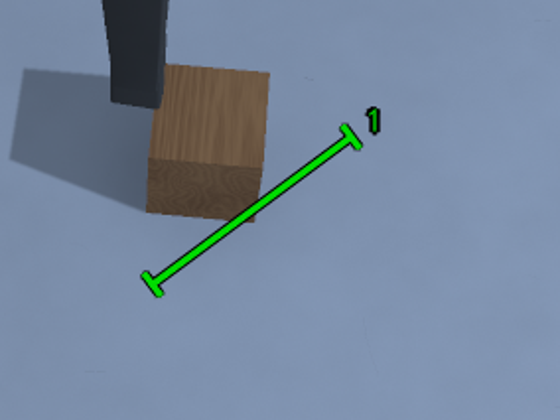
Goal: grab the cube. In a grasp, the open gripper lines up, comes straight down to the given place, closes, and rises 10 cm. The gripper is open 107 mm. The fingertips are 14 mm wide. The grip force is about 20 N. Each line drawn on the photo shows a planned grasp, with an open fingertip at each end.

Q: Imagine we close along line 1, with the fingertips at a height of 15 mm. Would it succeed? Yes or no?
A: No
